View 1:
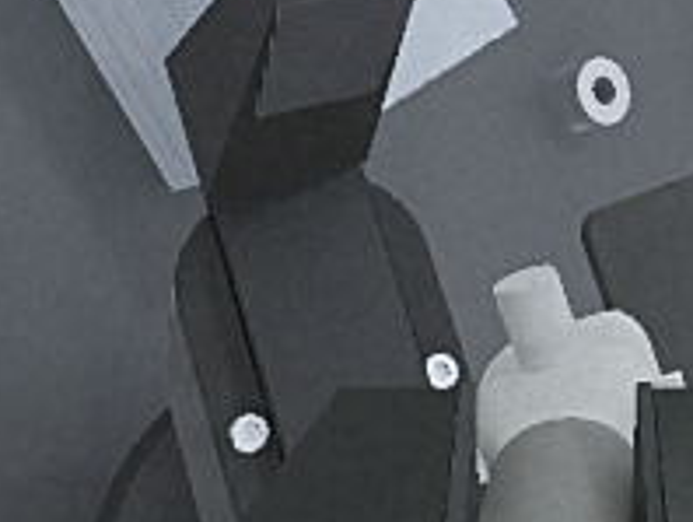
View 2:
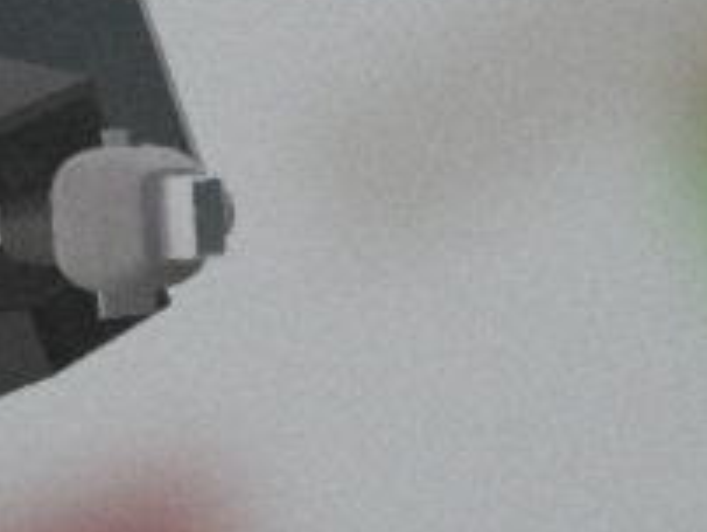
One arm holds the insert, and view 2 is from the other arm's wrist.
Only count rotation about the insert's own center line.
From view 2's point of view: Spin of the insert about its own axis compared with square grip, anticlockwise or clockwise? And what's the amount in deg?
clockwise, 19 degrees
